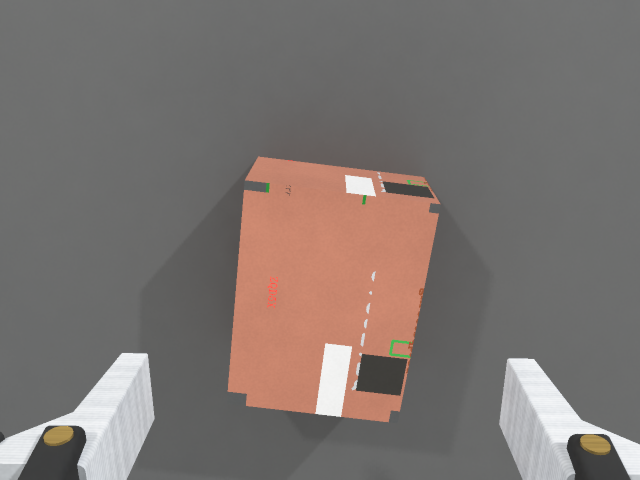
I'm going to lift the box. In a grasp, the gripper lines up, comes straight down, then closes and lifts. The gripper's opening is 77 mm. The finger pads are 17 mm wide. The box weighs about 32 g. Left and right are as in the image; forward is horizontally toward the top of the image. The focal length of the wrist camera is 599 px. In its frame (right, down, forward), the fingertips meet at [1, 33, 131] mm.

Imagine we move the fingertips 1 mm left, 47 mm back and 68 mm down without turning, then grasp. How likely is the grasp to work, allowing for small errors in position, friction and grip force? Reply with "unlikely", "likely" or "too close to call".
too close to call

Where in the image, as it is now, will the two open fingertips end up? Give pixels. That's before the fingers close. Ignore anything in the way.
[214, 391] and [433, 394]

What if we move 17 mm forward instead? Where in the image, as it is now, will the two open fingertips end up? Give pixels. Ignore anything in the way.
[143, 317] and [511, 322]
